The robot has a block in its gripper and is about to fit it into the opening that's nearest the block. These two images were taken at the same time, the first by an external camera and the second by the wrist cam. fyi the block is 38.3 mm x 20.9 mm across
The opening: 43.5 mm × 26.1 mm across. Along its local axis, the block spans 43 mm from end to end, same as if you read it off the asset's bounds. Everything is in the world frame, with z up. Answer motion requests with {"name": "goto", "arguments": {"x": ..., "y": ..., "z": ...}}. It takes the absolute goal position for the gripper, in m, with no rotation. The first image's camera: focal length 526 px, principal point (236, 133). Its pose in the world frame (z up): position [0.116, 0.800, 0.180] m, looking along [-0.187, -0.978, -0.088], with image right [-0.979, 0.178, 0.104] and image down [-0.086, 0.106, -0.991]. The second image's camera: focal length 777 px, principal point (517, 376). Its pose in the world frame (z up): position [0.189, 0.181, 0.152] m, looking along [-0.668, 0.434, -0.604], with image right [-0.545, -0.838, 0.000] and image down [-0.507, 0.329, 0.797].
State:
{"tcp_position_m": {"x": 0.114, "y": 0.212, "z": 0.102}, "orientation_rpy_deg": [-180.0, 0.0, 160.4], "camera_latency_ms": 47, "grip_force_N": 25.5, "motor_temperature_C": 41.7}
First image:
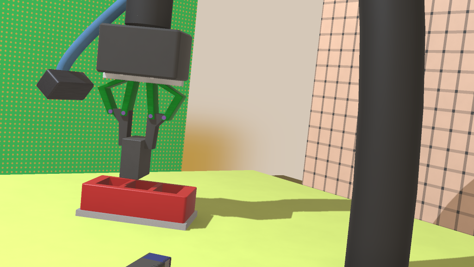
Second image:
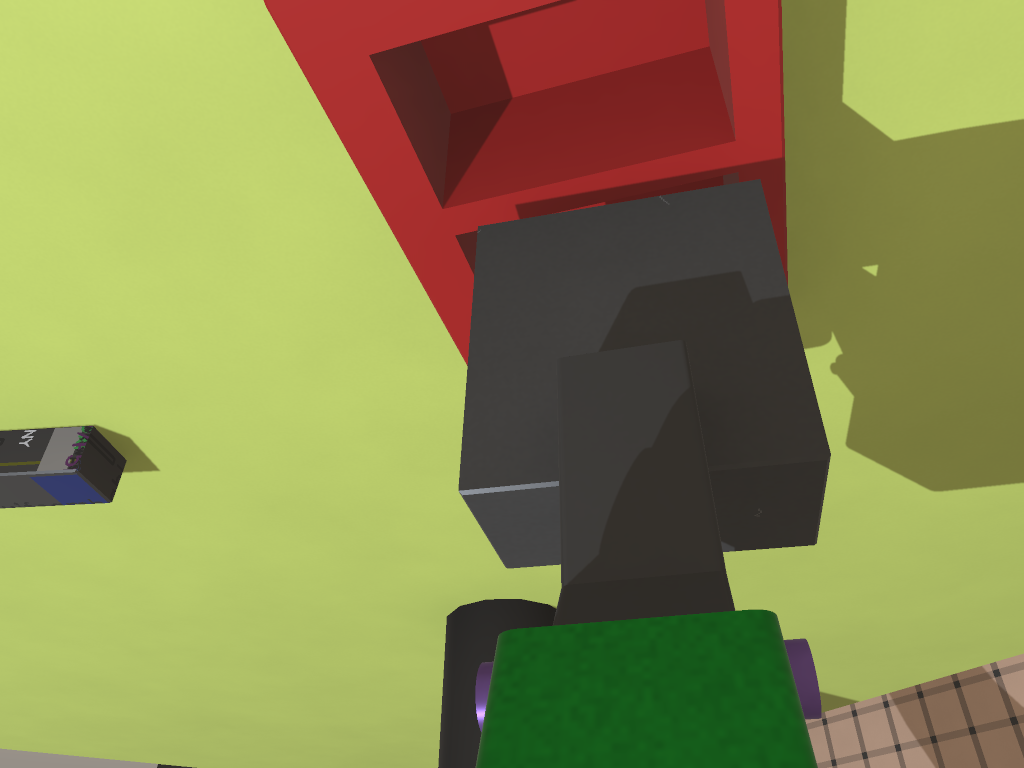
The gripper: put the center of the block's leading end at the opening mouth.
{"name": "goto", "arguments": {"x": 0.106, "y": 0.218, "z": 0.093}}

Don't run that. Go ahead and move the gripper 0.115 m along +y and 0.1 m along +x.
{"name": "goto", "arguments": {"x": 0.214, "y": 0.327, "z": 0.102}}
